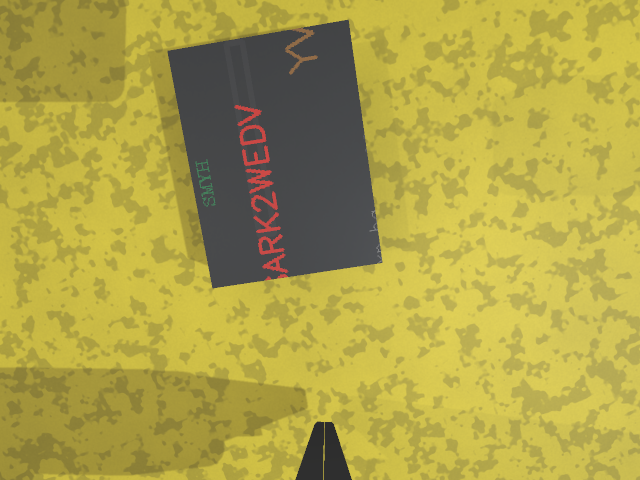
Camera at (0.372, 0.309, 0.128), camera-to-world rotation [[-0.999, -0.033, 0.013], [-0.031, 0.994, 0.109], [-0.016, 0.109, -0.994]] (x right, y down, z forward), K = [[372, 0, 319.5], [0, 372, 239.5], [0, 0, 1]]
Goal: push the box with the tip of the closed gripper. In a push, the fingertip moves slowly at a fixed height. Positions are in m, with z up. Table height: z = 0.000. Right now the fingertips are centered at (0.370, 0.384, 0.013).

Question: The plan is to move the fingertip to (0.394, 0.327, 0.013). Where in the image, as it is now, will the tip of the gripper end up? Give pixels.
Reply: (253, 252)

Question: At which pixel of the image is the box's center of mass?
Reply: (281, 163)

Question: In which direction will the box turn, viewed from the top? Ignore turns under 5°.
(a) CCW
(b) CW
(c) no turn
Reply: b

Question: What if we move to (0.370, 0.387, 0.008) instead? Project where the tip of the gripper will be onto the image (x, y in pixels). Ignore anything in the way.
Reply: (324, 426)
